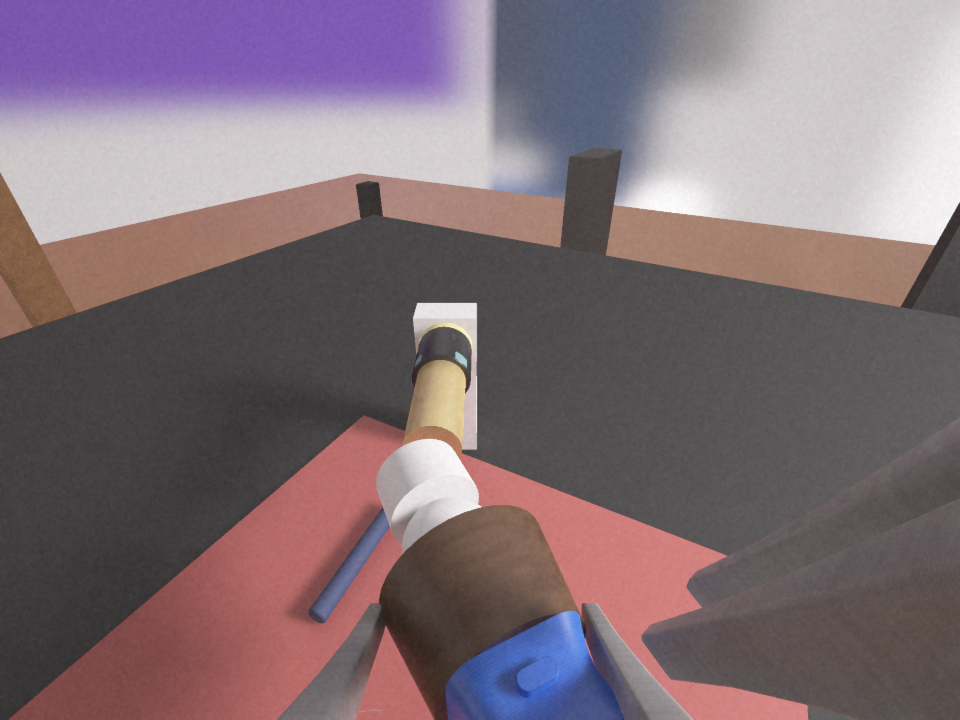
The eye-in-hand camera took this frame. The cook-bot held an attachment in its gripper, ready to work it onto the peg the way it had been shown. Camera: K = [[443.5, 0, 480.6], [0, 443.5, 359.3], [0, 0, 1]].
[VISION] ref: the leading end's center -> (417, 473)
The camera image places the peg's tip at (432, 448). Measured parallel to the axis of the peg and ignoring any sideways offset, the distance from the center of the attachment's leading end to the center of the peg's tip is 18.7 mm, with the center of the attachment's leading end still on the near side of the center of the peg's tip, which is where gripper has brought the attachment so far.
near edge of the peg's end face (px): (435, 426)
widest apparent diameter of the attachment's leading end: 86 px
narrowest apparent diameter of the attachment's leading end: 59 px
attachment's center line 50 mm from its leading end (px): (471, 583)
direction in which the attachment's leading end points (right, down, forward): [-0.43, -0.45, 0.79]
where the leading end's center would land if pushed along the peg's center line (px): (423, 439)
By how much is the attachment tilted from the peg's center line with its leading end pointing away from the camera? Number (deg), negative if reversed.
7
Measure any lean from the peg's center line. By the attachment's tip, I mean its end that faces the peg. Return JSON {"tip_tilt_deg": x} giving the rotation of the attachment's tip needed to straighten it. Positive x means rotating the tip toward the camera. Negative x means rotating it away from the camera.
{"tip_tilt_deg": 7}
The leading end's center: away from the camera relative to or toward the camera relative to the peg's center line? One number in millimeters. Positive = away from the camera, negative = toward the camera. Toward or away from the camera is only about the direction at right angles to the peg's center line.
-4.4
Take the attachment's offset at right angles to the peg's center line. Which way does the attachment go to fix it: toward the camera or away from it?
Away from the camera, 4.4 mm.
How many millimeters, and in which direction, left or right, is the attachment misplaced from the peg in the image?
4.3 mm, left
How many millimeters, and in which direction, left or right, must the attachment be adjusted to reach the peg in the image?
4.3 mm, right
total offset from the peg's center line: 6.1 mm
